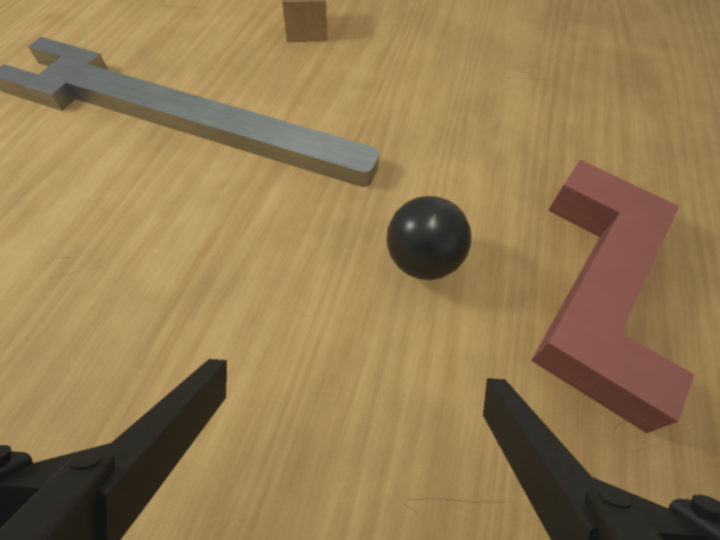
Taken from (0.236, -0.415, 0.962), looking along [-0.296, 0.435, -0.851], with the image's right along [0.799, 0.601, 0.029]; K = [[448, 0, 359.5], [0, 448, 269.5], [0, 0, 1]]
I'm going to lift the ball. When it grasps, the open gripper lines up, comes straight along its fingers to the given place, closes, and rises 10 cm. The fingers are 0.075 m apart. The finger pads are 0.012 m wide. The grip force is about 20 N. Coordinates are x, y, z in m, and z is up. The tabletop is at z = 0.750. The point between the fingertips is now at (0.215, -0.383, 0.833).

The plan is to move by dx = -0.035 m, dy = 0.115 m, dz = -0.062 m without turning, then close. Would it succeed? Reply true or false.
true

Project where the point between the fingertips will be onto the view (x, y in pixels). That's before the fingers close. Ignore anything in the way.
(429, 217)

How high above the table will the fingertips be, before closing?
0.021 m

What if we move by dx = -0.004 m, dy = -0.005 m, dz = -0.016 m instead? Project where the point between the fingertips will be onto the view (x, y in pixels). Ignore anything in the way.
(335, 407)

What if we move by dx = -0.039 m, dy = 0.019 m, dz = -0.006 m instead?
(299, 282)

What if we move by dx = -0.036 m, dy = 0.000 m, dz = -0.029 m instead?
(275, 353)
